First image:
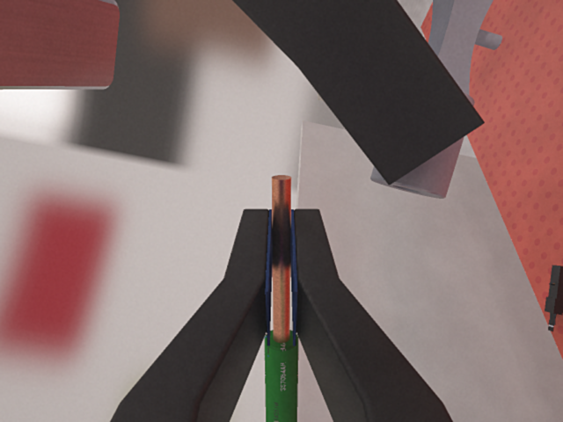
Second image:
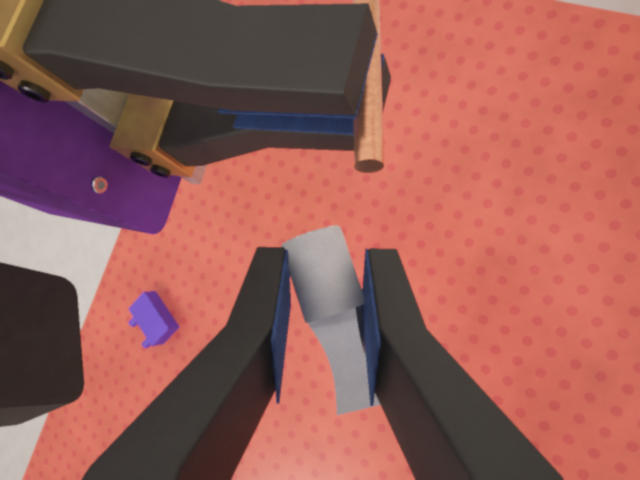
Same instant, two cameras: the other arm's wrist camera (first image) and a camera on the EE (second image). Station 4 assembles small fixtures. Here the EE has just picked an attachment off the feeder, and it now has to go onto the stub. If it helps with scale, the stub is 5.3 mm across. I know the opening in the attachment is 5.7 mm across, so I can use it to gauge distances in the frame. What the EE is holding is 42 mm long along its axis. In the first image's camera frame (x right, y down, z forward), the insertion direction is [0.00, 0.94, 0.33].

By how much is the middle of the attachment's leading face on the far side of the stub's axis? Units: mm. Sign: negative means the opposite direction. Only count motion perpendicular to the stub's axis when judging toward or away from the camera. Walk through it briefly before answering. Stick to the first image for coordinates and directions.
The first image: leading end at (406,189), stub at (281,177)
The second image: leading end at (310,236), stub at (369,166)
Let g be the gap along the axis, d the offset away from the first image's camera, and s the offset to the right in the first image
s ≈ 29.3 mm
In the first image it looks -2.5 mm out along the axis: 0.97 g + 0.24 d - 0.04 s = -2.5
In the second image it looks -14.8 mm across the axis (right is positive): 1.0 d + 0.08 s = -14.8
Solving: g = 2.9 mm, d = -17.1 mm
So: -17.1

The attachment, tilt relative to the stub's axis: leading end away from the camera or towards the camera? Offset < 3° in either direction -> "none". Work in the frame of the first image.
Towards

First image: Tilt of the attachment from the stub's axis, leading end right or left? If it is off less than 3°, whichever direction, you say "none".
Left
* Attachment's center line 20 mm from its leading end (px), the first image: (434,95)
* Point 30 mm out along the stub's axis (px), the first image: (281,56)
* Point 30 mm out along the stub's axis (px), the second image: (372,339)
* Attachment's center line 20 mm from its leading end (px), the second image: (336,313)
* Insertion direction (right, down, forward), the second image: [0.02, -0.95, 0.30]
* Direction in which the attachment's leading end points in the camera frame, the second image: [-0.31, -0.94, 0.12]
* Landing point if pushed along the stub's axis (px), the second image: (310,225)
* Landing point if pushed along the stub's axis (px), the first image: (404,202)

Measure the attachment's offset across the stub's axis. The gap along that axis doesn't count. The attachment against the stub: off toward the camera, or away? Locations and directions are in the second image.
away

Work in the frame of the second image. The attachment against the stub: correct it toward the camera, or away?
toward the camera

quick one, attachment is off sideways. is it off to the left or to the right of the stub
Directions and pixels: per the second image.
to the left
